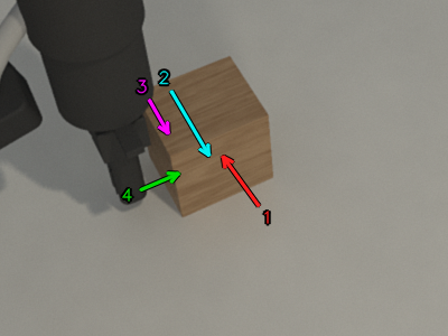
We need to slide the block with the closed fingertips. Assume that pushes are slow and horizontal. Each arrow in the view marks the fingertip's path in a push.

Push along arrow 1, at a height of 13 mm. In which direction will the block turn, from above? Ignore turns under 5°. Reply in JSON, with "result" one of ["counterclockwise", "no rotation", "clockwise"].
{"result": "counterclockwise"}
